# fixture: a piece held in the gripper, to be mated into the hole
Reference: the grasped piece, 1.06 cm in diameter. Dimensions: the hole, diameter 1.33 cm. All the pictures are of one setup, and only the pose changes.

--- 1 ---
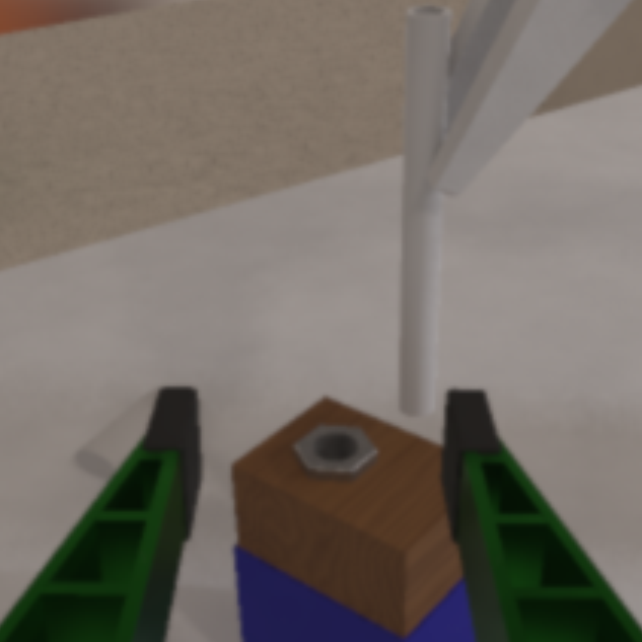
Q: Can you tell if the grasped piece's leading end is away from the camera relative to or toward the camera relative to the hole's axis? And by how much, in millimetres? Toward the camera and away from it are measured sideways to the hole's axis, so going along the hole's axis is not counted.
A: away, 15 mm
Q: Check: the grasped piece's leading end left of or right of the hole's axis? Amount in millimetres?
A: right, 23 mm
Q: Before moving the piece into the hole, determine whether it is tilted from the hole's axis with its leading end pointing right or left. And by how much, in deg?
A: 0.0°
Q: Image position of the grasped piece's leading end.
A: (416, 406)
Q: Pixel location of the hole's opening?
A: (335, 446)
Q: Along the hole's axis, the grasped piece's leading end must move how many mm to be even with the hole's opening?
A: 4 mm

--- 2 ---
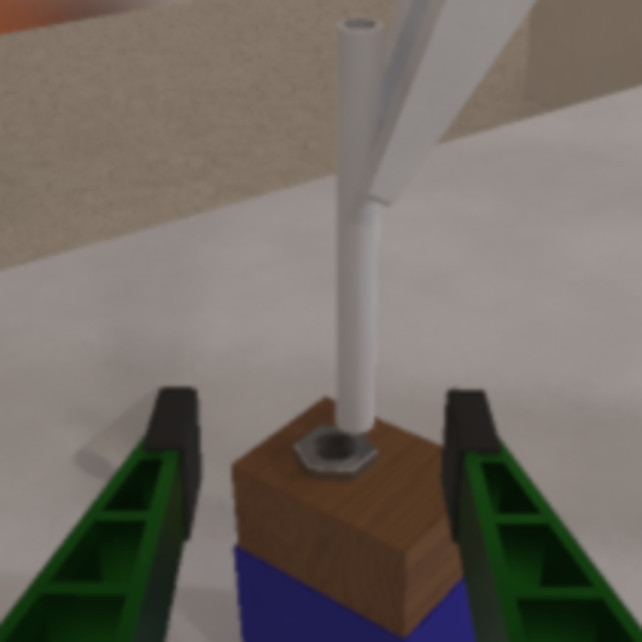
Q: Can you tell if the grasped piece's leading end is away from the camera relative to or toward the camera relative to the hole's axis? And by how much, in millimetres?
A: away, 5 mm
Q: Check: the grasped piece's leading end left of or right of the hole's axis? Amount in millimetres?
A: right, 6 mm
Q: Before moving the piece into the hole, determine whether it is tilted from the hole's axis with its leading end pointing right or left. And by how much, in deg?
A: left, 0.8°
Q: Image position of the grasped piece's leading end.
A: (354, 421)
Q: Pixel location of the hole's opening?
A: (335, 446)
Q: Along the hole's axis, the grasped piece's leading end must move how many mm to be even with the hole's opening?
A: 5 mm

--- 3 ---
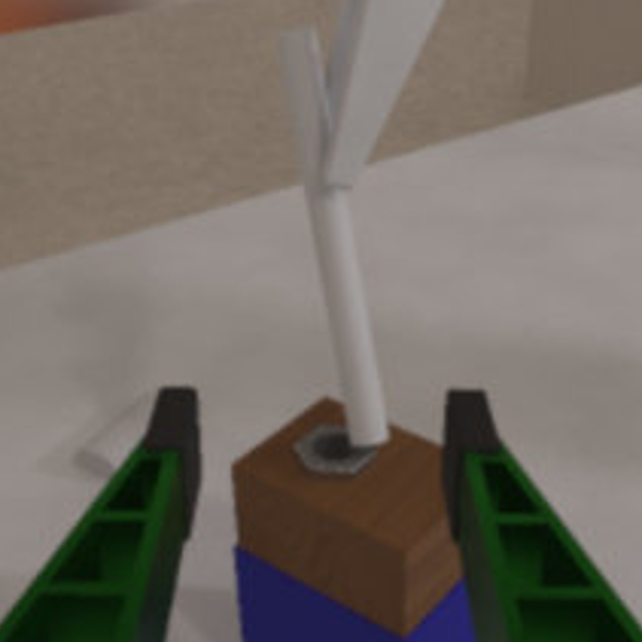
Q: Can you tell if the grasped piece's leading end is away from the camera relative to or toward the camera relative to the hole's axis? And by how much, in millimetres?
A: toward, 2 mm
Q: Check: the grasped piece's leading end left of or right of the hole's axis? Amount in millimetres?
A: right, 10 mm
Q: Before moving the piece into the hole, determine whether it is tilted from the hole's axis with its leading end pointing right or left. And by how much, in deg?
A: right, 9.8°
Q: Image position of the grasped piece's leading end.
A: (370, 440)
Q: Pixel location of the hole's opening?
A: (335, 446)
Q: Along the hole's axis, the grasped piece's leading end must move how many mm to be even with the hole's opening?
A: 3 mm
